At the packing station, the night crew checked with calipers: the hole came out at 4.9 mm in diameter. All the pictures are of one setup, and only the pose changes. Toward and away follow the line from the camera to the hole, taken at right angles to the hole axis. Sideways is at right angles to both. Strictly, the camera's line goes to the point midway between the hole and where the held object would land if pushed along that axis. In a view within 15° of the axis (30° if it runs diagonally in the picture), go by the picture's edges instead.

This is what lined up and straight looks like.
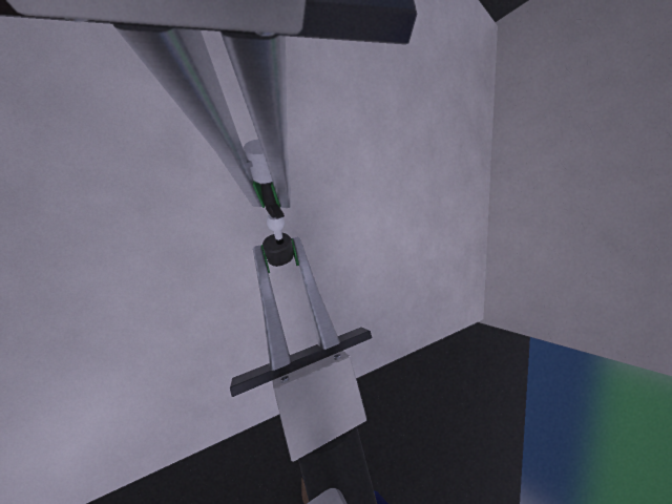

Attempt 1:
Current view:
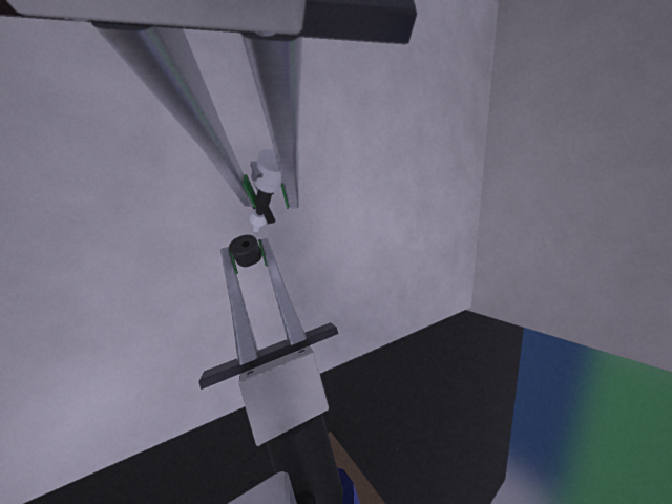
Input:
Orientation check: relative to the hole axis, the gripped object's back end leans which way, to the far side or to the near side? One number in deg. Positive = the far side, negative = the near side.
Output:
-16
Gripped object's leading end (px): (255, 229)
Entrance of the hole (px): (245, 243)
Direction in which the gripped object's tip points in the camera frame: [-0.41, 0.41, 0.81]

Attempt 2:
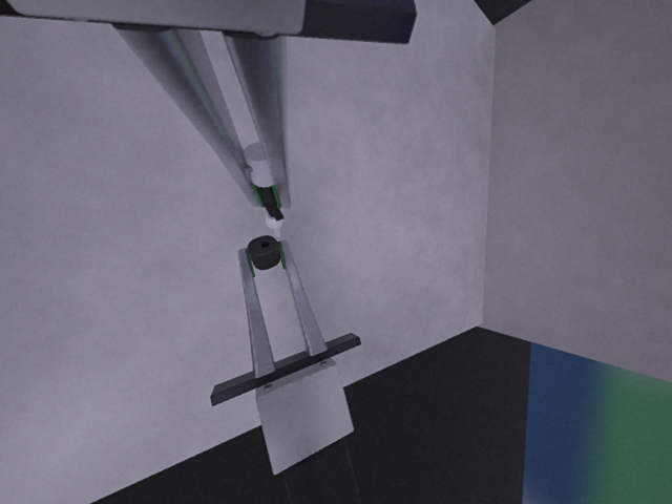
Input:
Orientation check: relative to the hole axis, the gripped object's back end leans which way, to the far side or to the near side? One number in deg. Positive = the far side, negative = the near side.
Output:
-7
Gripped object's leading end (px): (277, 233)
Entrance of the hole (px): (265, 244)
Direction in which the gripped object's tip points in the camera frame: [-0.09, 0.52, 0.85]

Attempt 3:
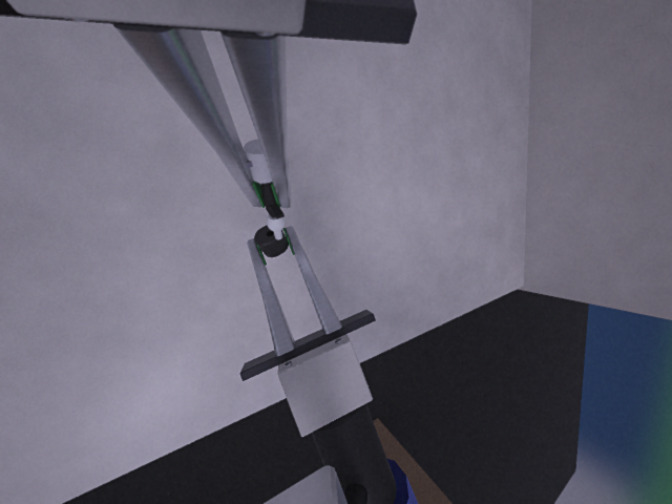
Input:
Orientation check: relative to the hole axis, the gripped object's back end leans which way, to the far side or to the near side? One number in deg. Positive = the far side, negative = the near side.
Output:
0
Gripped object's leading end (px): (278, 237)
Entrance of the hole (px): (270, 233)
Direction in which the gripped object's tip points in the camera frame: [-0.05, 0.60, 0.80]

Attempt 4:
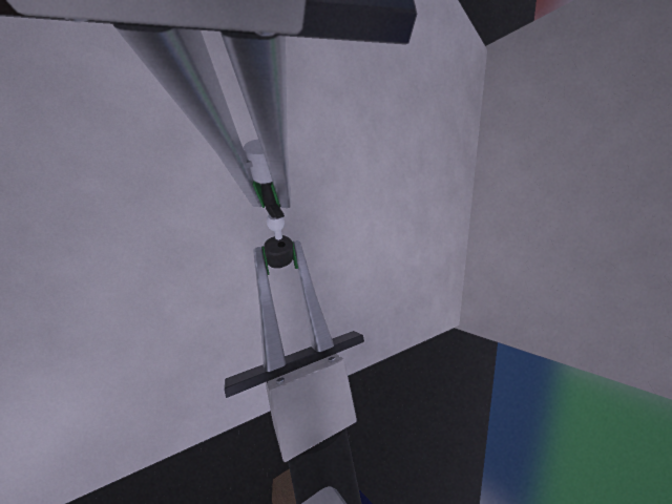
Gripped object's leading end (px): (278, 237)
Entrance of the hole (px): (281, 244)
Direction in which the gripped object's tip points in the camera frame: [-0.05, 0.60, 0.80]

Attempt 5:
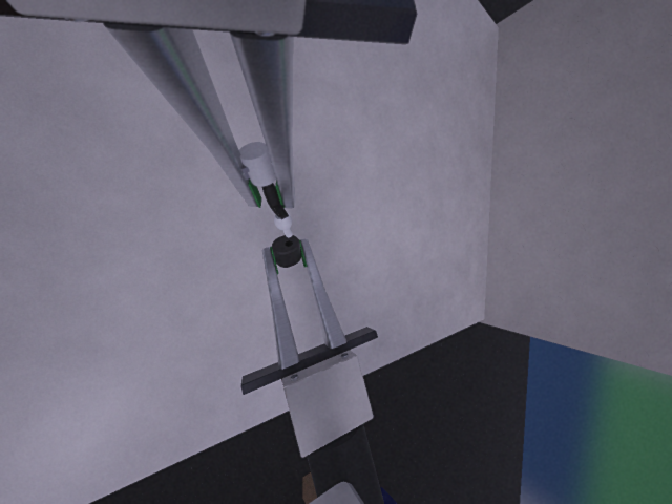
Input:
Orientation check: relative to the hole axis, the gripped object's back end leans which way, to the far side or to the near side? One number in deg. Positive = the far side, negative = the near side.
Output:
-2
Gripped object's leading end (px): (289, 234)
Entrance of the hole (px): (288, 243)
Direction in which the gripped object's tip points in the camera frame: [0.09, 0.54, 0.84]

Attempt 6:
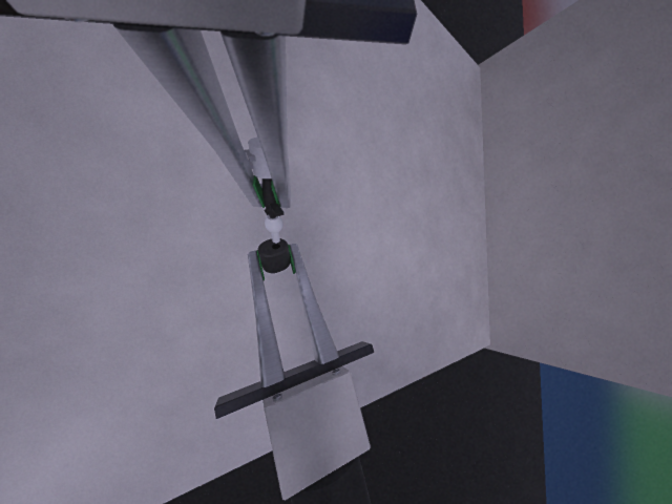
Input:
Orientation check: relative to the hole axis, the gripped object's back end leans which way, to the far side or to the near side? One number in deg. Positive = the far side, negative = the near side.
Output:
-1
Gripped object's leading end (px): (276, 240)
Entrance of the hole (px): (275, 246)
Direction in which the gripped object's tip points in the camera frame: [-0.09, 0.69, 0.72]

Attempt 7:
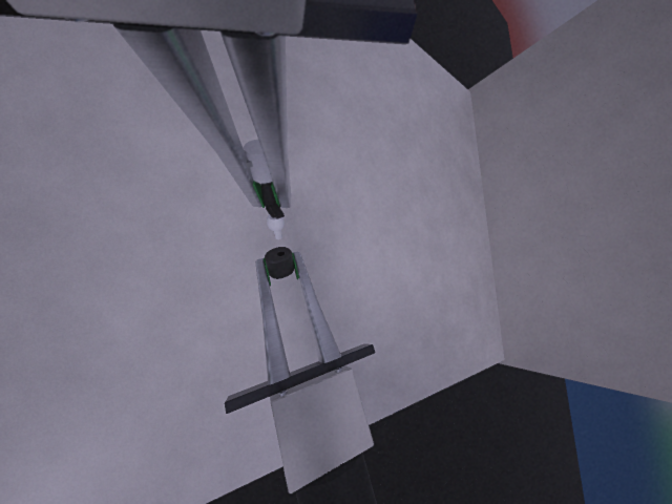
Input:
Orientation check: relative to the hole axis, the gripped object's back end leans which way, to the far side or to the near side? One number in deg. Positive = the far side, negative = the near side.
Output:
-12
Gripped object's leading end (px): (278, 237)
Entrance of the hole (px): (280, 253)
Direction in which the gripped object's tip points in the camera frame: [-0.05, 0.60, 0.80]
